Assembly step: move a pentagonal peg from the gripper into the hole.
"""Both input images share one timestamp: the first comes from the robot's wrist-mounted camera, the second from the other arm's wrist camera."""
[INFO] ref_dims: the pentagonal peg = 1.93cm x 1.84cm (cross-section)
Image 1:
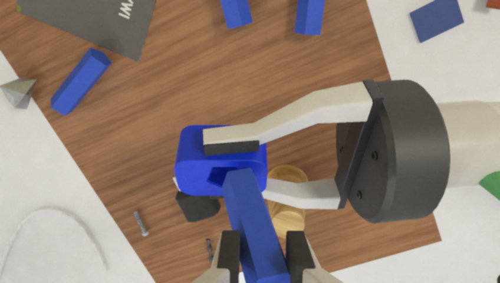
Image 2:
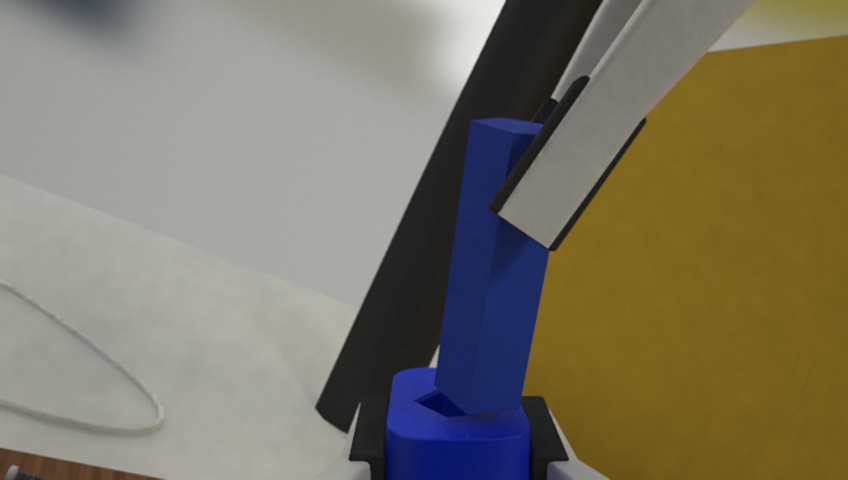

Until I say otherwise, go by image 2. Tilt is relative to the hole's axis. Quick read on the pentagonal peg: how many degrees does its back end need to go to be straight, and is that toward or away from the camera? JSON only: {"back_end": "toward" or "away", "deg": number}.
{"back_end": "away", "deg": 13.3}
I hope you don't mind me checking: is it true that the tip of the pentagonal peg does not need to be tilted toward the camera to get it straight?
No
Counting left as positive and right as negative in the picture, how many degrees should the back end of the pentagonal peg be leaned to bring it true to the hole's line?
7.6°
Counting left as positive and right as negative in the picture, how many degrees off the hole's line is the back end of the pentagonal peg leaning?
-7.6°
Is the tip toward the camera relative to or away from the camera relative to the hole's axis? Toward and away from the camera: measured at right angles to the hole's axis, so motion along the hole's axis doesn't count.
toward
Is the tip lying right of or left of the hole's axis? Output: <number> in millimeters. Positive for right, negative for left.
4.3
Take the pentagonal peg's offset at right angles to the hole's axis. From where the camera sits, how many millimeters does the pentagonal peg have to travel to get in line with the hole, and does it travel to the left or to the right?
4.3 mm, to the left
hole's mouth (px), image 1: [225, 177]
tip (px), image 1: [239, 181]
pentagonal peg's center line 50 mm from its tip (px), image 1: [266, 266]
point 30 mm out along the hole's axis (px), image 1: [222, 227]
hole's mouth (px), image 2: [460, 400]
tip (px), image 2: [478, 390]
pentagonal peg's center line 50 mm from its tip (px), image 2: [515, 172]
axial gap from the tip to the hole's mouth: 5.0 mm
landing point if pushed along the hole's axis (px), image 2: [478, 412]
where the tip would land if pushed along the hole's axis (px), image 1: [239, 173]
